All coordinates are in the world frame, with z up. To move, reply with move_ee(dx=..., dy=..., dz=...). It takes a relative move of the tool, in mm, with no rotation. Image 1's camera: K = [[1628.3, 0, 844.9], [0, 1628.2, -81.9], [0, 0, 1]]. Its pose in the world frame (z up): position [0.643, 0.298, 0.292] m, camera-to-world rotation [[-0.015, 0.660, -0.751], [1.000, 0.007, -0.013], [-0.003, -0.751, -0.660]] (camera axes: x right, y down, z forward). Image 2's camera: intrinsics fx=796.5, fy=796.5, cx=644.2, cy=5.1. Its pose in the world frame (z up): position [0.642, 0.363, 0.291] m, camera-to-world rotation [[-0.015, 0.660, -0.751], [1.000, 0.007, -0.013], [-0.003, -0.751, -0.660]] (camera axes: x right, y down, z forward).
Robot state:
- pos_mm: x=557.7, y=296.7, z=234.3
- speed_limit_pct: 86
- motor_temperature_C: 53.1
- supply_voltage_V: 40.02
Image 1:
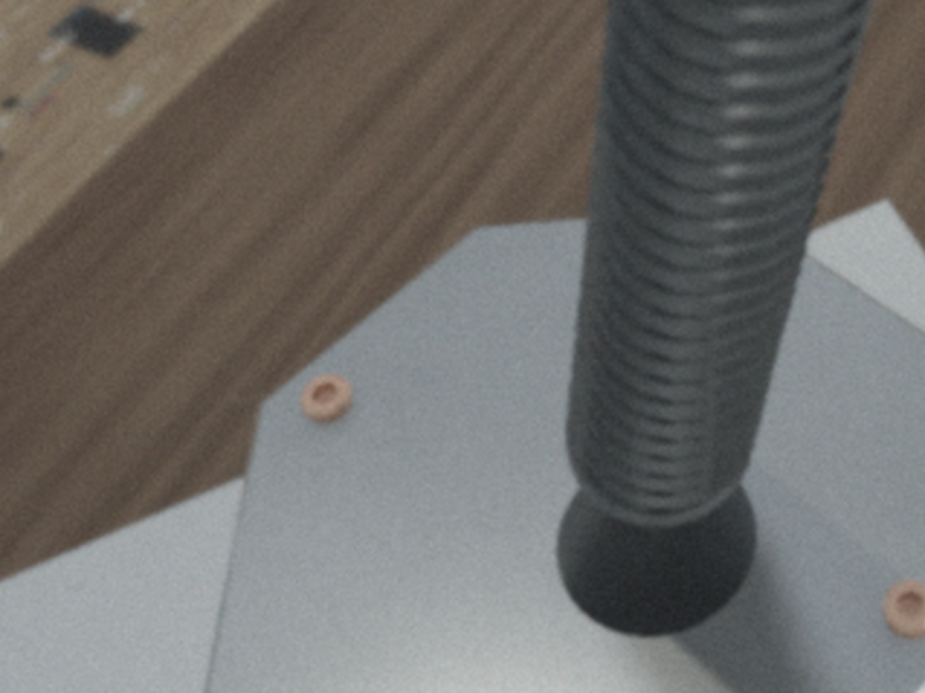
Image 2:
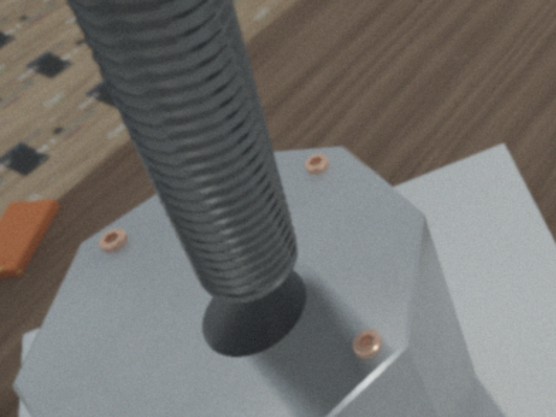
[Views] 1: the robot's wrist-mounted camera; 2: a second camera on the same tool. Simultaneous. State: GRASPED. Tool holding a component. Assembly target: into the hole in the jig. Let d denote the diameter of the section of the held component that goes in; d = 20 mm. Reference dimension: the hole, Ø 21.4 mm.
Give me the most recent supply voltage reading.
40.02 V

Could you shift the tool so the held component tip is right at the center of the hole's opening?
move_ee(dx=4.9, dy=-0.5, dz=-11.2)
